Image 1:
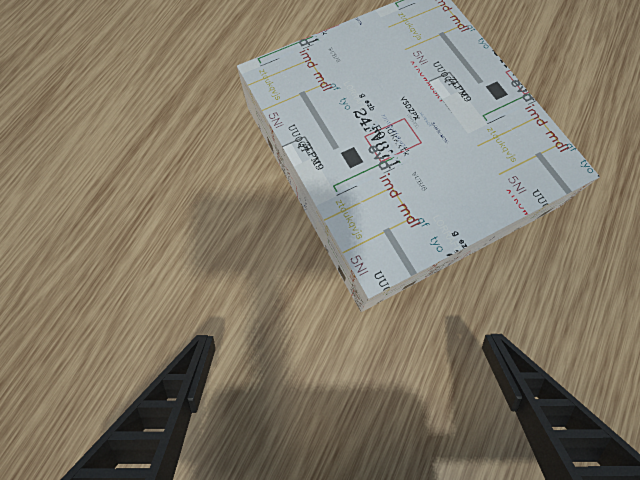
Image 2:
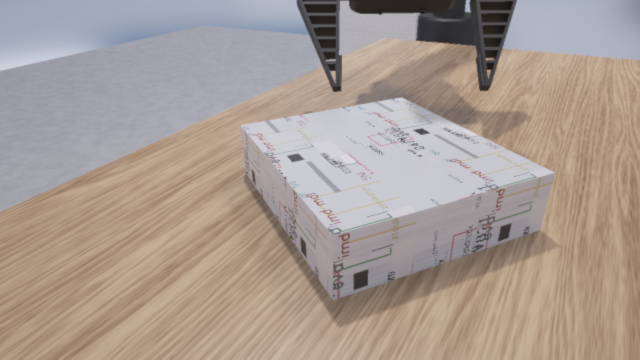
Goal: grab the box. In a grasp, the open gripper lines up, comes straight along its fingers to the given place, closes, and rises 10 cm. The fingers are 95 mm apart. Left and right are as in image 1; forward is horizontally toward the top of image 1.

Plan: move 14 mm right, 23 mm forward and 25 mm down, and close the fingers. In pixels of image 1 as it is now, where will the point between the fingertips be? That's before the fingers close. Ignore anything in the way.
(376, 293)

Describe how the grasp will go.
It slips out as the fingers close.

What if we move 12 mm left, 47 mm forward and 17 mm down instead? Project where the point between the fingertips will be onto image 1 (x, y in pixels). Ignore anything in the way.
(315, 234)

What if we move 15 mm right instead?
(390, 341)

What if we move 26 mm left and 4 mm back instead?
(274, 354)

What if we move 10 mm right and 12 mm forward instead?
(376, 306)
